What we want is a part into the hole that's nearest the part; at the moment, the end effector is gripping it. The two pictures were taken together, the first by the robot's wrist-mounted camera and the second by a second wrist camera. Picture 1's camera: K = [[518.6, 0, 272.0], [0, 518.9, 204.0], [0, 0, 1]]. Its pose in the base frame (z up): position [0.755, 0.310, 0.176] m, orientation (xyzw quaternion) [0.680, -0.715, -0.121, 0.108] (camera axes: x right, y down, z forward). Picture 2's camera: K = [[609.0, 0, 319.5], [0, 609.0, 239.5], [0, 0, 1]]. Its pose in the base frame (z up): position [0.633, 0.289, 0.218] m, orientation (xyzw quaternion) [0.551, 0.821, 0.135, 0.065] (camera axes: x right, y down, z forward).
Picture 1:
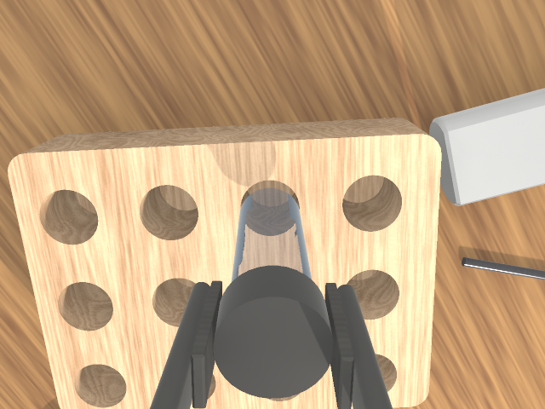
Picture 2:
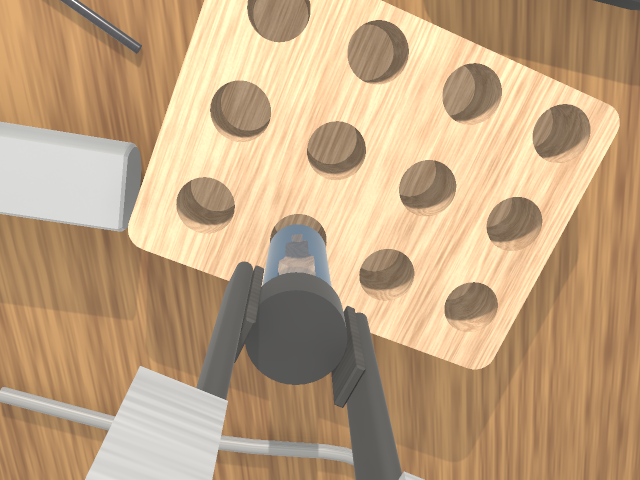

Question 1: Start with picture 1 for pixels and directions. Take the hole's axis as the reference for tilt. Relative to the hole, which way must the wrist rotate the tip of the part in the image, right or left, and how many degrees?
Right, 1.5 degrees
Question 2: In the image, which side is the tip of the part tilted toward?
Left
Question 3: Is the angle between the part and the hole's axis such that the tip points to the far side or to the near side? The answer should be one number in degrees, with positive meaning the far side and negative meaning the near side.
-1.5
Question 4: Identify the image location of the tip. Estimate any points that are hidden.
x=269, y=215
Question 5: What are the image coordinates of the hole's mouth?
x=270, y=208
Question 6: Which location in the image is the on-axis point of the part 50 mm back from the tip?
x=271, y=289
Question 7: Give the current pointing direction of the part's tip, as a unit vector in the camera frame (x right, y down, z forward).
[-0.02, -0.34, 0.94]
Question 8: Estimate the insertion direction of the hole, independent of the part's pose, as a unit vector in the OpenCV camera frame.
[0.01, -0.32, 0.95]
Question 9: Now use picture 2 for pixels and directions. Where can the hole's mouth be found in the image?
x=298, y=241
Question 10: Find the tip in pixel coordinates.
x=297, y=251
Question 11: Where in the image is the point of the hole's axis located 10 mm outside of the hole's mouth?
x=298, y=249
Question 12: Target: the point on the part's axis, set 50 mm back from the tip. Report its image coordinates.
x=296, y=301
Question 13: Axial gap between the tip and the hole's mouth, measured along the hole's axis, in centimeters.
0.97 cm
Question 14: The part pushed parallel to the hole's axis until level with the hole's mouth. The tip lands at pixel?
x=297, y=243
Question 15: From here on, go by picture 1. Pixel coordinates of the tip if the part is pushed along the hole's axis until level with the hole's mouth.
x=270, y=206
